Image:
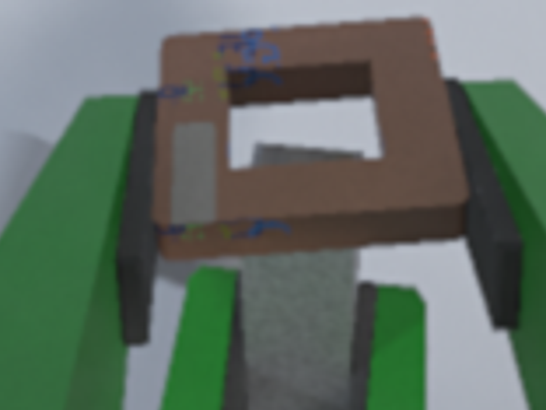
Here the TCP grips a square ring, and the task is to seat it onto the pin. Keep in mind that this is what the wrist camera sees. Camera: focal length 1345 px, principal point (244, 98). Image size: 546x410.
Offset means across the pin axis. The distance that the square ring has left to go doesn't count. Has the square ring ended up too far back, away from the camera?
Yes
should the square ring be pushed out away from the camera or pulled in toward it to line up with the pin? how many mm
pulled in toward the camera, 1.4 mm
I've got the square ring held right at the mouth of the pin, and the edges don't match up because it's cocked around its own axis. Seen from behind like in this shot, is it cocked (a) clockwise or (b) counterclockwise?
b
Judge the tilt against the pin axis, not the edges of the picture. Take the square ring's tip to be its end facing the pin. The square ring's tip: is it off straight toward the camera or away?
Toward, by 5°.
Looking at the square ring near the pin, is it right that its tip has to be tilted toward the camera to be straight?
No
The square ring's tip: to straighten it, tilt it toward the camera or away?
Away, by 5°.
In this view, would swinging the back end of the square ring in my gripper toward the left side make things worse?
Yes
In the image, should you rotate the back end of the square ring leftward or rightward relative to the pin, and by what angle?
Rightward, 3°
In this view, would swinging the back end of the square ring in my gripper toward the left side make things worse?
Yes
